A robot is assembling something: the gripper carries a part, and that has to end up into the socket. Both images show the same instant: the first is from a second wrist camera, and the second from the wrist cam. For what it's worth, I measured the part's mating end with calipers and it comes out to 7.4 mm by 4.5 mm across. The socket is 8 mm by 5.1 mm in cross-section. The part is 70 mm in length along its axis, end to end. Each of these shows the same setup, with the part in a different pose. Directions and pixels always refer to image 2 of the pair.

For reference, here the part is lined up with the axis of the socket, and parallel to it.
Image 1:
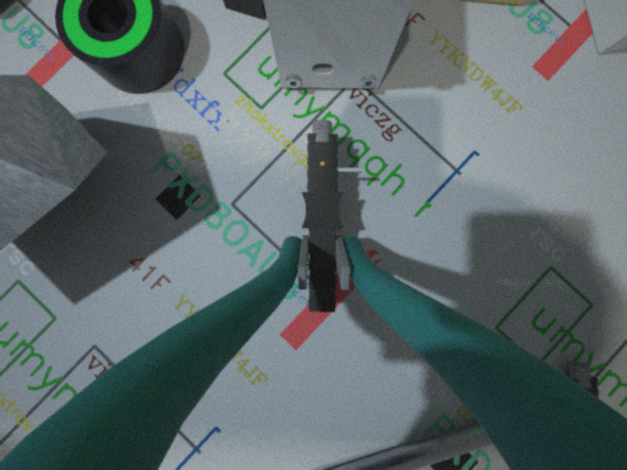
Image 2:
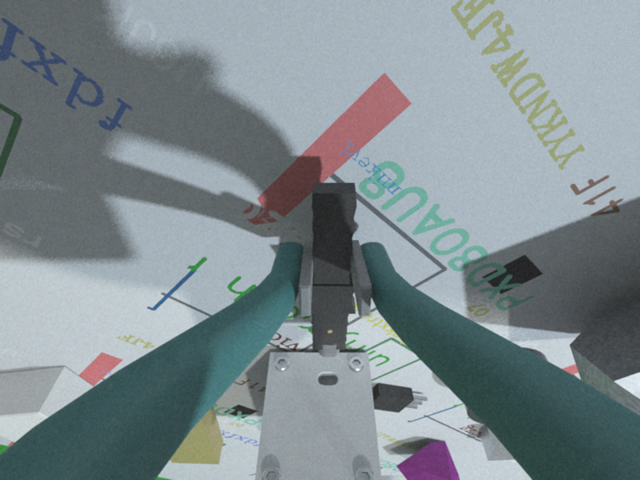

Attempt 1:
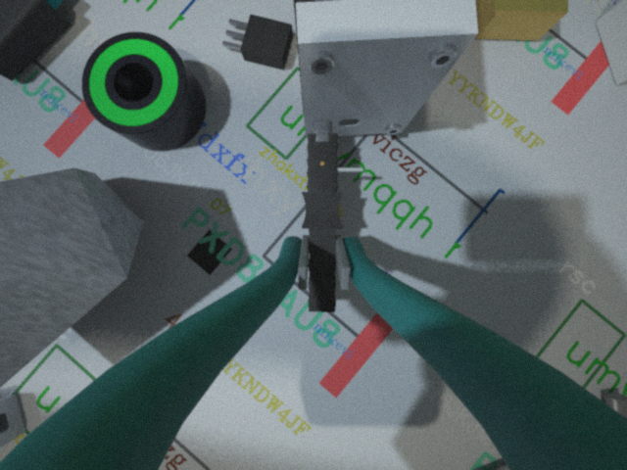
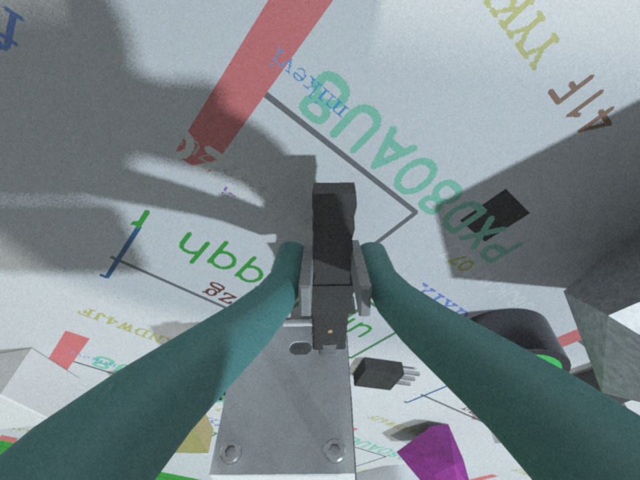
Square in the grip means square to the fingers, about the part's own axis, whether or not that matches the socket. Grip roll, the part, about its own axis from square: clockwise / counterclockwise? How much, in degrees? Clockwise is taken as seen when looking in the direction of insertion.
2° counterclockwise
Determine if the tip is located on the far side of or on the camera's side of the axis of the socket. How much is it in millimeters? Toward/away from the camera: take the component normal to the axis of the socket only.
3.2 mm to the camera's side
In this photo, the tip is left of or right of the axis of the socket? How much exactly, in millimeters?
10.0 mm right
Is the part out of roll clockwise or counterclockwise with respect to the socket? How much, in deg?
2° counterclockwise
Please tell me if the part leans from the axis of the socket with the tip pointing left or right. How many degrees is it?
3° left
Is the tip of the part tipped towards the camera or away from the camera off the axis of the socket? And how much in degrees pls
1° away

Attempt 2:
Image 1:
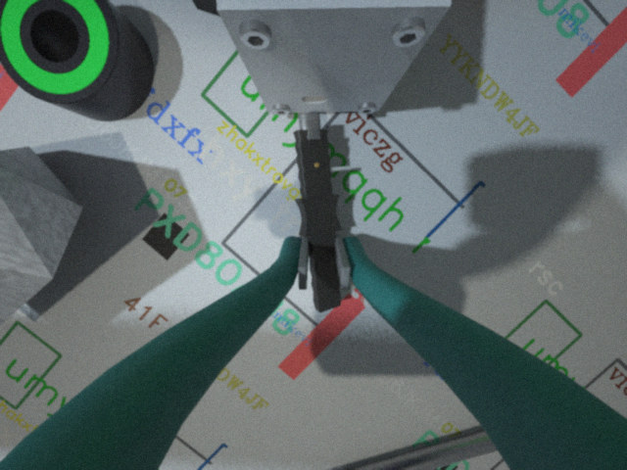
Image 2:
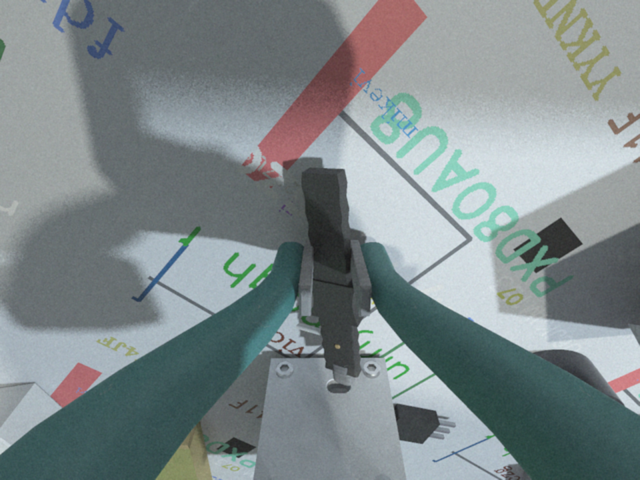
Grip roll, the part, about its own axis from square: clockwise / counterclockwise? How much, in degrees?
26° clockwise
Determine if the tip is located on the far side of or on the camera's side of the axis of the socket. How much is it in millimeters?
0.7 mm to the camera's side
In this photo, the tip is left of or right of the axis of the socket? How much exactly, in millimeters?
1.8 mm right
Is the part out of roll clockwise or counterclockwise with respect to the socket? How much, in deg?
26° clockwise
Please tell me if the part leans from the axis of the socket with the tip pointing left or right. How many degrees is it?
5° right
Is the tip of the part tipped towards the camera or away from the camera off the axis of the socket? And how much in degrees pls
5° towards

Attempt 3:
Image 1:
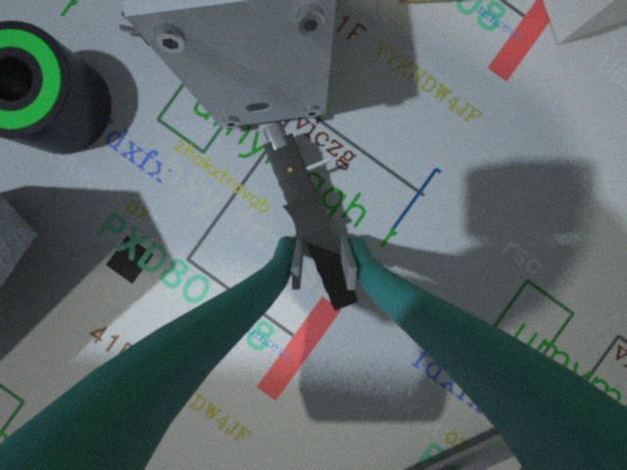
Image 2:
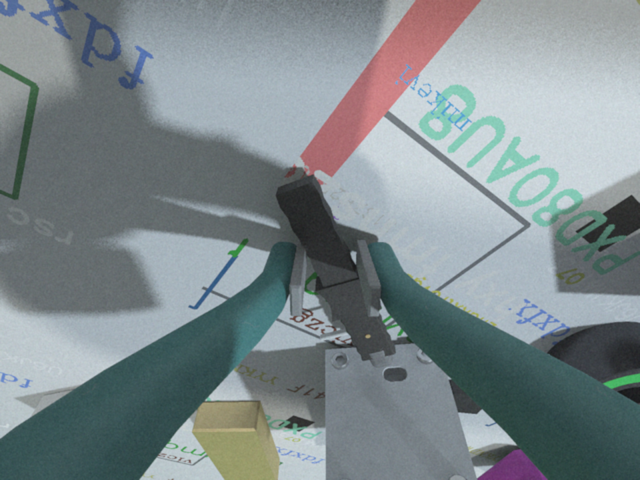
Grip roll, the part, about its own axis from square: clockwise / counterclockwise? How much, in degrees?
2° clockwise
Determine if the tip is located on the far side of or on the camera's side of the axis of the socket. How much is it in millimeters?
0.5 mm to the far side
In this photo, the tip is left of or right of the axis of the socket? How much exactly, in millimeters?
4.1 mm left
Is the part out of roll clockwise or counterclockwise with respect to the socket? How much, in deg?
0°
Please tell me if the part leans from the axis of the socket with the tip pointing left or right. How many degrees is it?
16° right
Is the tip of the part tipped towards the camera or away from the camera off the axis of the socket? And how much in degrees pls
3° towards

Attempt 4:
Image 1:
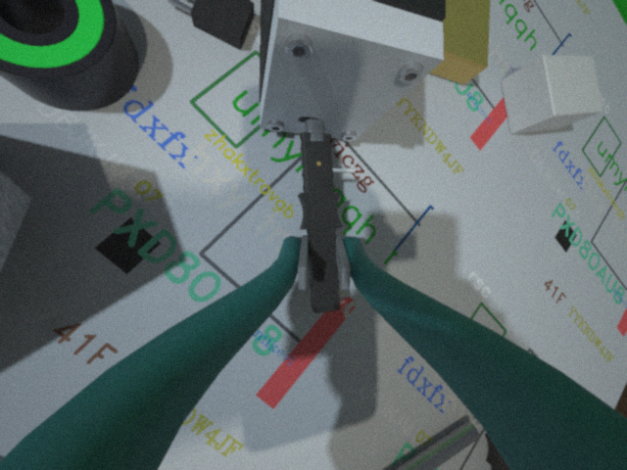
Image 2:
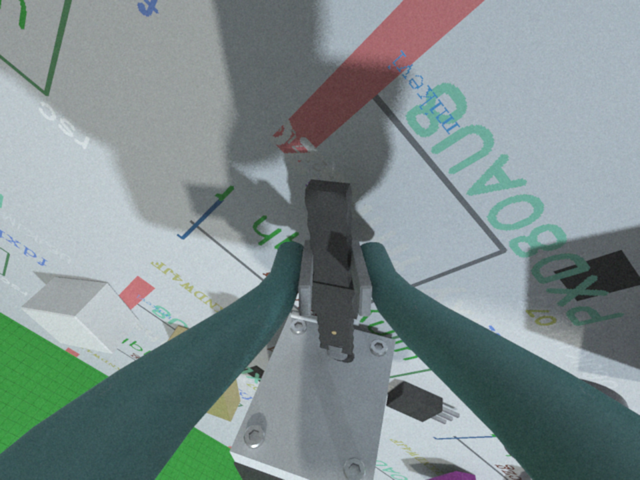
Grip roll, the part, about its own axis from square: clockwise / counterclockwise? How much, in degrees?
17° clockwise
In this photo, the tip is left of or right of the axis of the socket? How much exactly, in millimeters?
2.0 mm left
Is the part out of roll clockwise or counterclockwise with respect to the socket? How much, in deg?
0°
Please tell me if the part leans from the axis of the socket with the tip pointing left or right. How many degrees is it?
4° right
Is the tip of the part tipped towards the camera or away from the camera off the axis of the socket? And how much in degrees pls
1° towards
